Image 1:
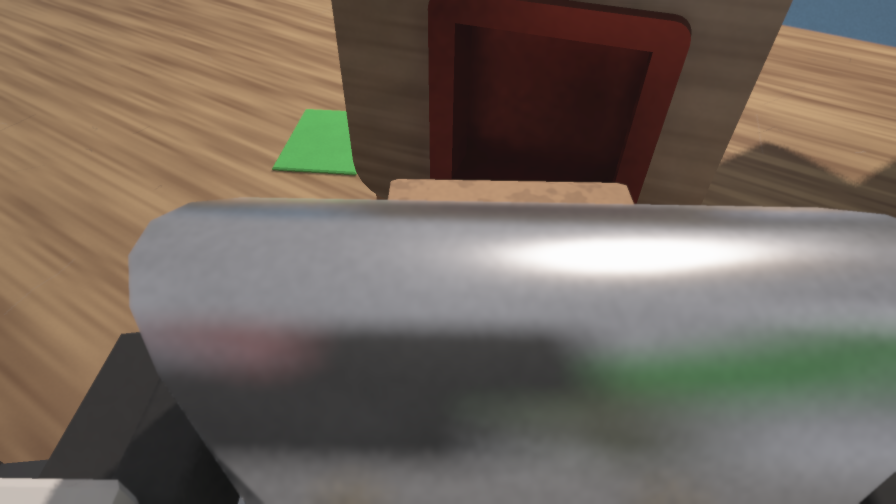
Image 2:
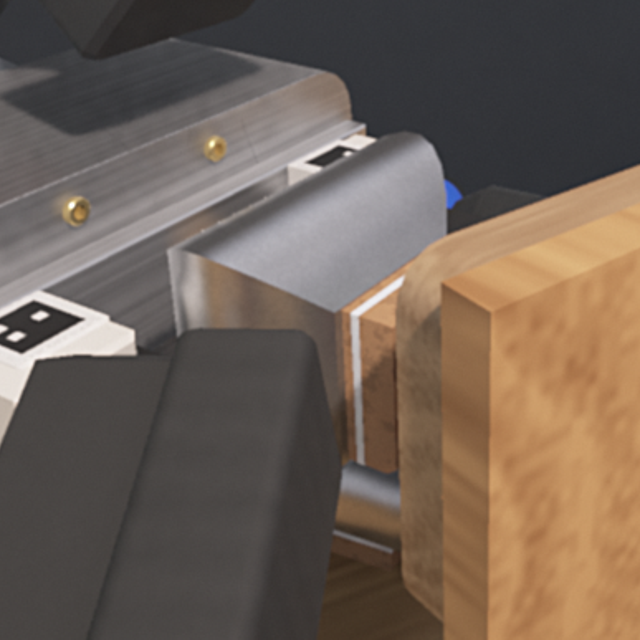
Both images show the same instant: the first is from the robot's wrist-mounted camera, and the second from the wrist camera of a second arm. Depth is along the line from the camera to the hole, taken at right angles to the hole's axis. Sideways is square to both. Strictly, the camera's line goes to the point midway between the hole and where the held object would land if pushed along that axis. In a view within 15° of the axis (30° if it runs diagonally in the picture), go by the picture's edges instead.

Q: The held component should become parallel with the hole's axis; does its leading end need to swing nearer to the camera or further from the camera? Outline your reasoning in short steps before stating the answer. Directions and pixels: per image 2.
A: Leading end at [441, 361]
30 mm back along its center line: [300, 314]
If it were straight, that would be at [341, 294]
The difference has a component of 27.6 px nearer to the camera
At about 4.09 px/mm, that's 27.6 / 4.09 = 6.7 mm
Its back end leans asin(6.7 / 30) = 13° that way, so its leading end points further from the camera
Final answer: Nearer

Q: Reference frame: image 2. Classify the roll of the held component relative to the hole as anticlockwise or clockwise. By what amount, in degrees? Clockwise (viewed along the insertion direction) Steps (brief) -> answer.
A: Across its leading end, its midline runs from [440, 291] to [441, 427]
Matched to the hole, that would run from [440, 291] to [441, 427]
So it's rolled about 0°
Final answer: 0 degrees

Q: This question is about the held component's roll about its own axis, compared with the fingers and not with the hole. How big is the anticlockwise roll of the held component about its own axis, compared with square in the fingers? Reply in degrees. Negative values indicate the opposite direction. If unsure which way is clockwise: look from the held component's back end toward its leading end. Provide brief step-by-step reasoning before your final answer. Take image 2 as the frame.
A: Across its leading end, its midline runs from [440, 291] to [441, 427]
Square in the fingers, that would run from [440, 291] to [441, 427]
So it's rolled about 0°
Final answer: 0

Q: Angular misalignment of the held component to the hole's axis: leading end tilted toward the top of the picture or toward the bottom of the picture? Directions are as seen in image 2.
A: Up

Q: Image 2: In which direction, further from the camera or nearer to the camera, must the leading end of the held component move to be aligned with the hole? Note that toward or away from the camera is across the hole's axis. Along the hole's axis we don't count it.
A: Nearer

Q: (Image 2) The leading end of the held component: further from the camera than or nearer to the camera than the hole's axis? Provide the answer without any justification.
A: Further
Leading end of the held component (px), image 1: [498, 258]
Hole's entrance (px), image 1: [536, 125]
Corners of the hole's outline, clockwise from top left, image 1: [454, 23], [652, 52], [606, 212], [451, 178]
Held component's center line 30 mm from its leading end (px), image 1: [516, 472]
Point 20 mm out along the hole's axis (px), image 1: [505, 196]
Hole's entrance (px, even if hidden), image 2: [544, 383]
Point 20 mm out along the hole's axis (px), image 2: [461, 330]
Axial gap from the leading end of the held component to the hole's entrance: 24.3 mm
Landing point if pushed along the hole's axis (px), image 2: [538, 426]
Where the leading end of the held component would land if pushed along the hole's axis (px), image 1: [535, 165]
